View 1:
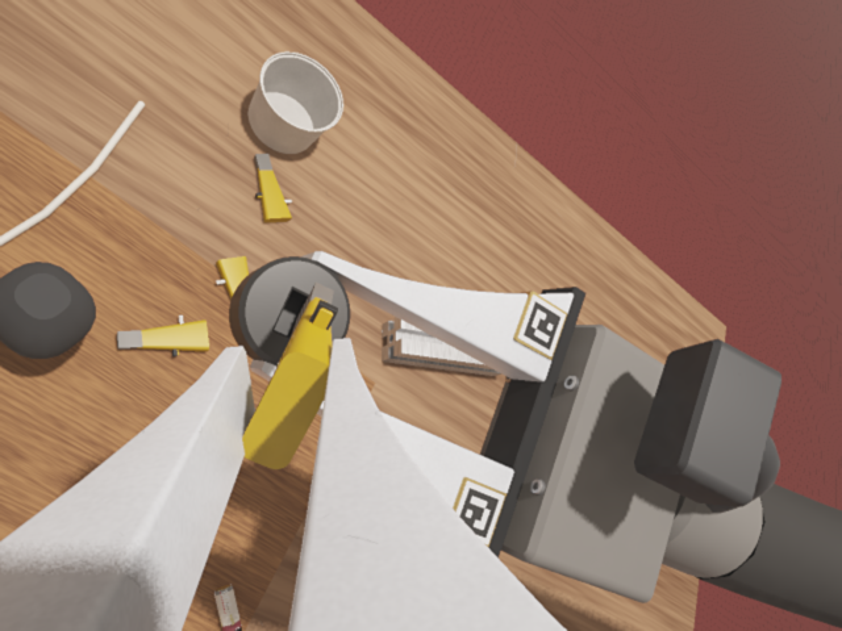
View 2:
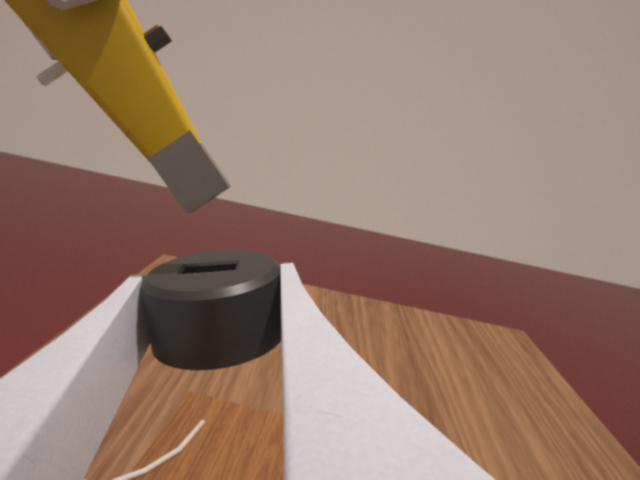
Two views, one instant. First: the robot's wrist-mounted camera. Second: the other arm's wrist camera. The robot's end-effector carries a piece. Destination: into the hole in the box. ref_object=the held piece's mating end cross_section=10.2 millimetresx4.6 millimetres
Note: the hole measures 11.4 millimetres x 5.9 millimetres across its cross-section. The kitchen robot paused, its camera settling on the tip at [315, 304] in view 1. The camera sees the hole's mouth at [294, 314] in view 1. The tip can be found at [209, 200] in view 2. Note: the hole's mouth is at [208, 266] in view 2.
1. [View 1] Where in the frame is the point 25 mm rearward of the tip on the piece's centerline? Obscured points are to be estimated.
[304, 345]

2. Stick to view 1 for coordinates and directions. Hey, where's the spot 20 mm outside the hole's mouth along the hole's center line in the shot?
[317, 309]

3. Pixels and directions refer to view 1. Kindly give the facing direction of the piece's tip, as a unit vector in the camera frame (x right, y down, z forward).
[-0.07, -0.34, 0.94]

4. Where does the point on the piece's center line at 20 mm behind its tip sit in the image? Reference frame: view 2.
[152, 117]

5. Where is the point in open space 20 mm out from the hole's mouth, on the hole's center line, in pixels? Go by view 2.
[197, 174]

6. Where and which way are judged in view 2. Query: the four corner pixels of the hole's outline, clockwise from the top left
[184, 264], [236, 260], [234, 269], [179, 273]

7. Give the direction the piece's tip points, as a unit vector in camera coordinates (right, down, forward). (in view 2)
[0.55, 0.83, 0.11]

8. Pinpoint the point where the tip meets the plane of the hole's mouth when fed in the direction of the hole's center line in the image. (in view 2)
[217, 266]

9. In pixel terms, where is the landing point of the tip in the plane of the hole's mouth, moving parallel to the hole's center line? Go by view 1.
[298, 308]

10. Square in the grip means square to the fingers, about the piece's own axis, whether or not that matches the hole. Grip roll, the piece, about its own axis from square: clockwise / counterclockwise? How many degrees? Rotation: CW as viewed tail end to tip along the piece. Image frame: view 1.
Clockwise, 32°

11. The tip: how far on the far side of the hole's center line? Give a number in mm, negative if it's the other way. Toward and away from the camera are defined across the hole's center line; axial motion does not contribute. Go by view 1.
+1.4

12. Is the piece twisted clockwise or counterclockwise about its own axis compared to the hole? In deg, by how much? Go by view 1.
Counterclockwise, 1°

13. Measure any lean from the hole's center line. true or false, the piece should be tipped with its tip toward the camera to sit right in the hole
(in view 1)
true

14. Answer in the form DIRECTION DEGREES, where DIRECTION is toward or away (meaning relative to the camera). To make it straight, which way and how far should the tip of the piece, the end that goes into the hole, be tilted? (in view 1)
toward 27

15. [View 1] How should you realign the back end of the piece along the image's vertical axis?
Tilt it up

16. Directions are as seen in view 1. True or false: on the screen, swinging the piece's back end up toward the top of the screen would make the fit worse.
False
